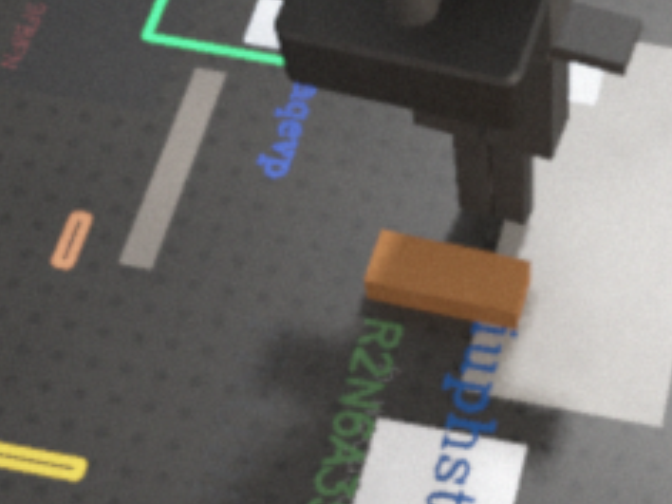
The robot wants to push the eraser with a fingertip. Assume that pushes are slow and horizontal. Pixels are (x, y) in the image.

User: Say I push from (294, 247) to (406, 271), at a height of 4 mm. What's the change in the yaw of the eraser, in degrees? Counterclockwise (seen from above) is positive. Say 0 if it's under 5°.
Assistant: 0
